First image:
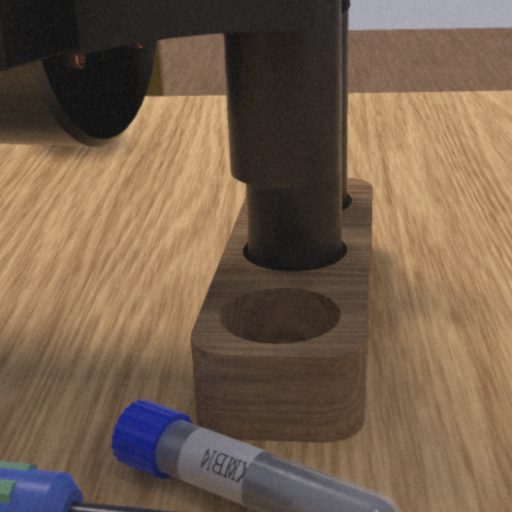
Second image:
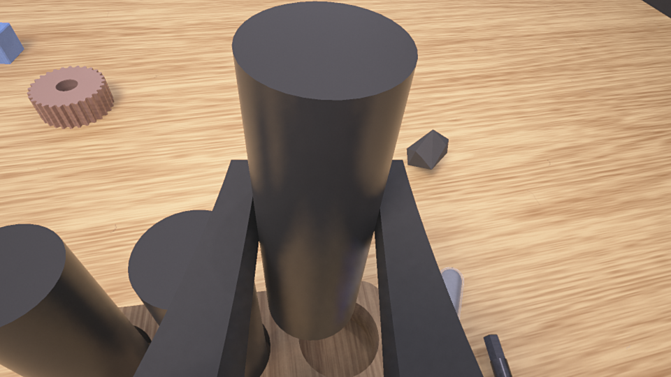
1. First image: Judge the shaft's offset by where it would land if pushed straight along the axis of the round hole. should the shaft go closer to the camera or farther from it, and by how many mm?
closer to the camera, 10.8 mm

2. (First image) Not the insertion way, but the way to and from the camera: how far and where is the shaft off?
10.8 mm too far from the camera

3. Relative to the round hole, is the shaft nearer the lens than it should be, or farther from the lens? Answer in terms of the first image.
Farther

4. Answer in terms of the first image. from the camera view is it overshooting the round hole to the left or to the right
to the right

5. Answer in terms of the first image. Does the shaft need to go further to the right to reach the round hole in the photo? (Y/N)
N

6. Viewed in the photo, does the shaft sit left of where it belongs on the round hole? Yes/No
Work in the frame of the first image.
No
